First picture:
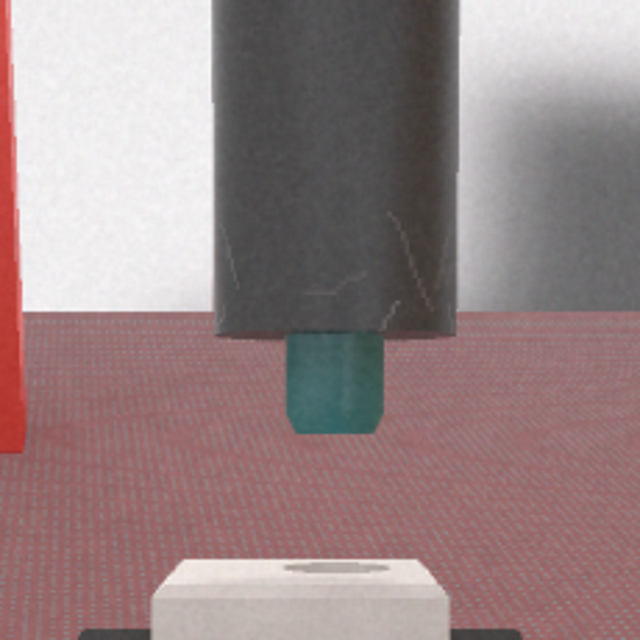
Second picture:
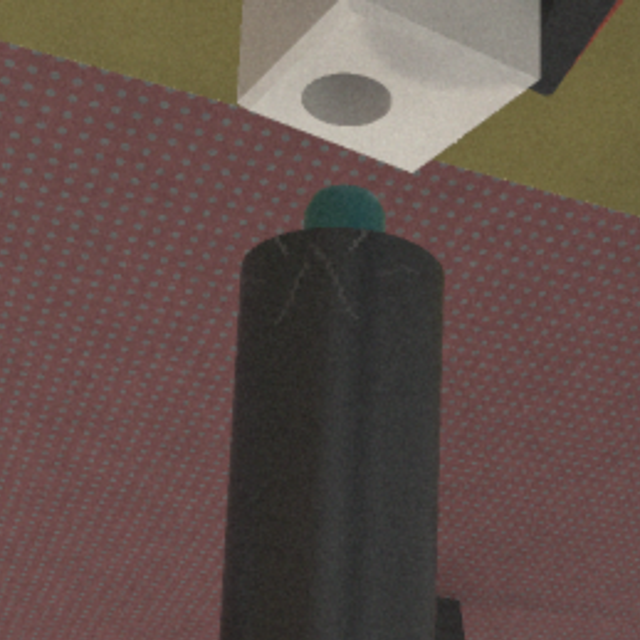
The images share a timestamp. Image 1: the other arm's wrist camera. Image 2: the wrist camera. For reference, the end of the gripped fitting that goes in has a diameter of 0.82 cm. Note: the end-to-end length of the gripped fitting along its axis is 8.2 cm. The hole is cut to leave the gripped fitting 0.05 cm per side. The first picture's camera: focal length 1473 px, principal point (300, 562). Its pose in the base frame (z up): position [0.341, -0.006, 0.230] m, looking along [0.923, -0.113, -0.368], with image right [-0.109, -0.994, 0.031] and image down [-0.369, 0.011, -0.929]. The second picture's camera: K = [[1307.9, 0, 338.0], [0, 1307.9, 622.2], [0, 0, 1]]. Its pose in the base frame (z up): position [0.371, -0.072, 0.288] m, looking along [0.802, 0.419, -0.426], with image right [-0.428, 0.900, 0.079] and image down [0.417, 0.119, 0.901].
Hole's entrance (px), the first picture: (336, 567)
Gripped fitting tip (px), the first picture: (334, 433)
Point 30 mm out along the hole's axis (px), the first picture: (337, 202)
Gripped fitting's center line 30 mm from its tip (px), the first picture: (335, 60)
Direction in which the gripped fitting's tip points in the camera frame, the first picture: [0.00, 0.99, 0.10]
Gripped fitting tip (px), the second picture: (345, 201)
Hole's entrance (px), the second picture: (346, 100)
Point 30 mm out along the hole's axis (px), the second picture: (334, 382)
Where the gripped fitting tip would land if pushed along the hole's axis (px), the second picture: (350, 99)
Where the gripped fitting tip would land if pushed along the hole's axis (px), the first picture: (334, 568)
